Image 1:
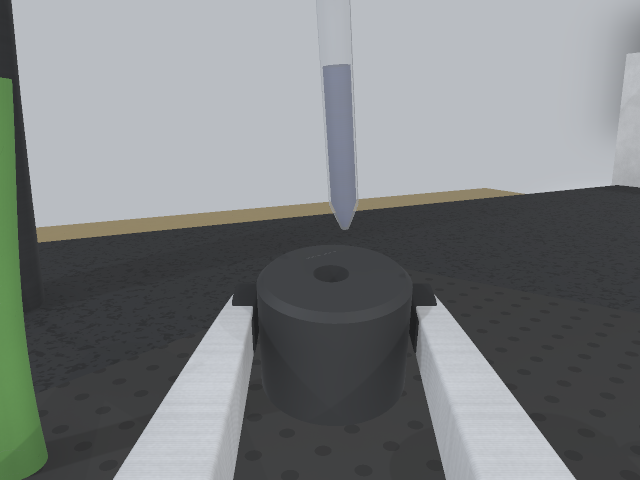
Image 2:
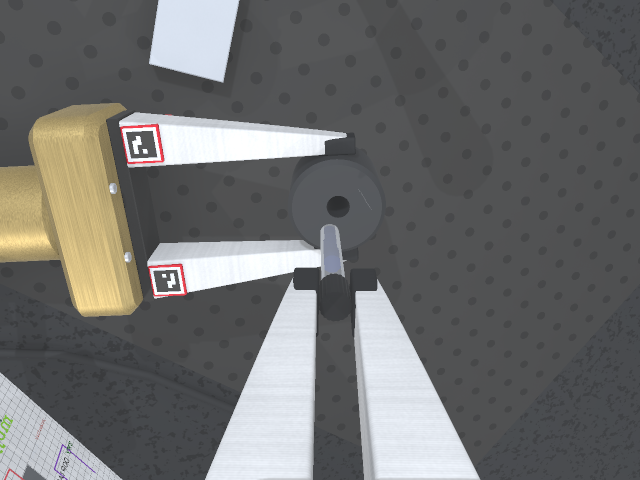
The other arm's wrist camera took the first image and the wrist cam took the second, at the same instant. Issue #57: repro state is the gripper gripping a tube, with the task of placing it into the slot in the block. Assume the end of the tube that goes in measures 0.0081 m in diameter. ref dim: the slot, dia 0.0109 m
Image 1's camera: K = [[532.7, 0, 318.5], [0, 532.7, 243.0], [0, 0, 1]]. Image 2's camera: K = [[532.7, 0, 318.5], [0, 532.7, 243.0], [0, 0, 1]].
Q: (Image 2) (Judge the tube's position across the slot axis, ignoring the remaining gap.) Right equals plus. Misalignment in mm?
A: -4.7 mm

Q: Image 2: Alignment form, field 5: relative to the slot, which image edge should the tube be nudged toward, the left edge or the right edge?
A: Right edge

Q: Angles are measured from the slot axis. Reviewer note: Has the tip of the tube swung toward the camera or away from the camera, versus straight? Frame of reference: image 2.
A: The tip has swung 4° away from the camera.

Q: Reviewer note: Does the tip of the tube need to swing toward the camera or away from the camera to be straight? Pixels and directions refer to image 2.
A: The tip needs to swing 4° toward the camera.

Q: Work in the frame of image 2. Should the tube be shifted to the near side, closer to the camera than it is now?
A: Yes

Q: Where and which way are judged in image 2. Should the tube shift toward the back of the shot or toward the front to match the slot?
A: Toward the front

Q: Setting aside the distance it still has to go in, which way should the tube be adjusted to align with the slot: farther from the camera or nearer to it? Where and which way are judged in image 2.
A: Nearer
